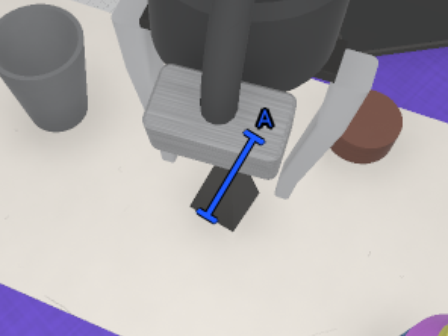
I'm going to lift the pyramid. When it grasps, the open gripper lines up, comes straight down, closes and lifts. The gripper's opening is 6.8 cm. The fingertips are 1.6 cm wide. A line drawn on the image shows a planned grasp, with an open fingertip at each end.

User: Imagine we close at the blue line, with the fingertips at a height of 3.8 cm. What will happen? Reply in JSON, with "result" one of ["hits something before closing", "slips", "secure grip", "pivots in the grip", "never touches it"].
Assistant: {"result": "secure grip"}
